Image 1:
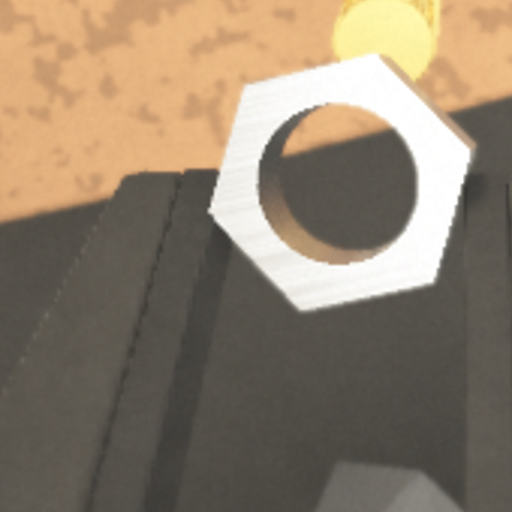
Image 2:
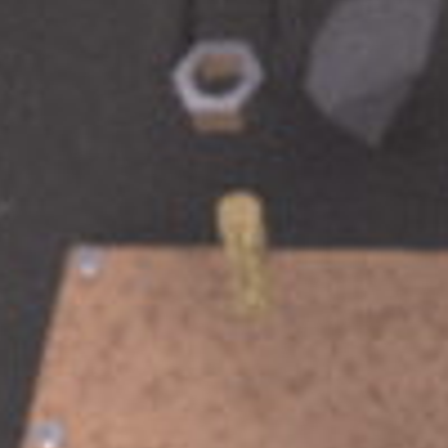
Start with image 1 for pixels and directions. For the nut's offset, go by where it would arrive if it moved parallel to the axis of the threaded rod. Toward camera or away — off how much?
0.9 mm away from the camera.
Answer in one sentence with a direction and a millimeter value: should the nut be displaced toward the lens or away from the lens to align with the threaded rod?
It should be displaced 0.9 mm toward the lens.
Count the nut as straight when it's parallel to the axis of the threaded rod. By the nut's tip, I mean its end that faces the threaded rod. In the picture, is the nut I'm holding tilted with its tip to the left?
No
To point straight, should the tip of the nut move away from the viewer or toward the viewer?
toward
